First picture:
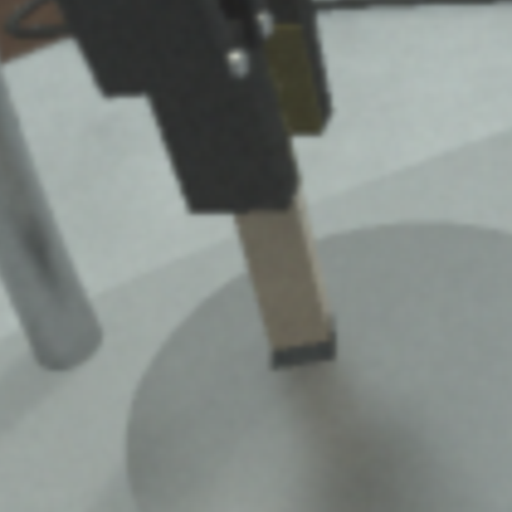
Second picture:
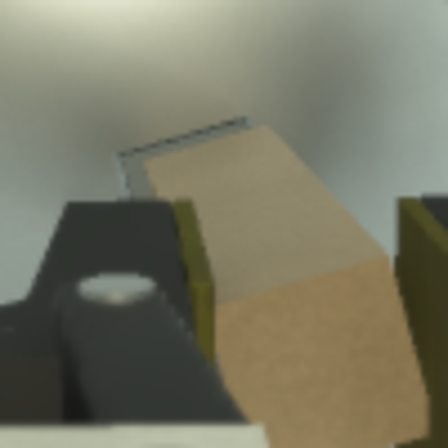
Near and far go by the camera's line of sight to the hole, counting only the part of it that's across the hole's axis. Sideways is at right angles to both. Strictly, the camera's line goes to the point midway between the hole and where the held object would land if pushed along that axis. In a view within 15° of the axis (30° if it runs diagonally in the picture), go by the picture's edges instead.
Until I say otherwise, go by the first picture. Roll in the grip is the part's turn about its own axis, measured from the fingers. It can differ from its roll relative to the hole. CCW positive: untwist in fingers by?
-15°
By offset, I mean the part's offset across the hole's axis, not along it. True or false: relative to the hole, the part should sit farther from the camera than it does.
False
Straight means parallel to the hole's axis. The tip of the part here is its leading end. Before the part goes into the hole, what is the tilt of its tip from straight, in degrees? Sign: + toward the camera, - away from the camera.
+3°
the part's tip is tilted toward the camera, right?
yes
